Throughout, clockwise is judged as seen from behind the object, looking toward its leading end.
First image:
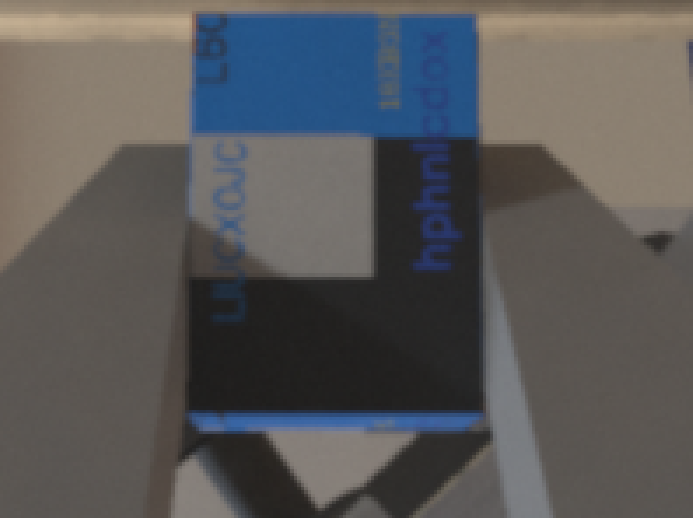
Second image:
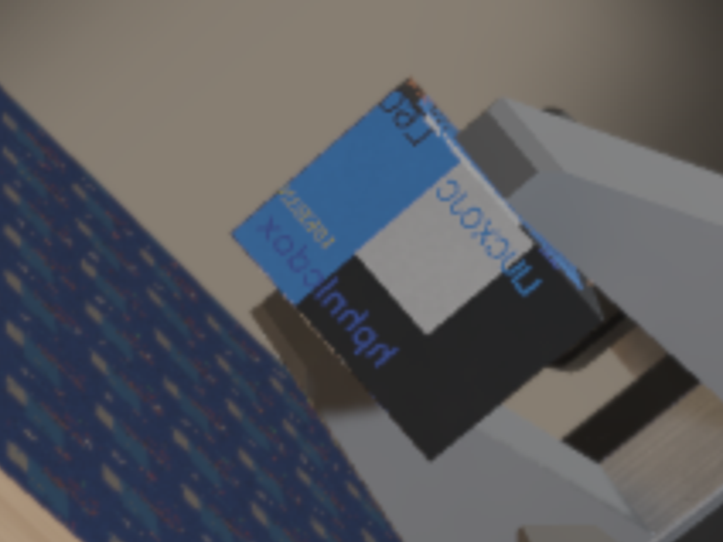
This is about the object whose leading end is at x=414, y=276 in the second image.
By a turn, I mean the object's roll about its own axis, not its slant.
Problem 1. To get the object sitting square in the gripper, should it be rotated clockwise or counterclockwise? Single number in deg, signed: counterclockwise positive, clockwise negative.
0
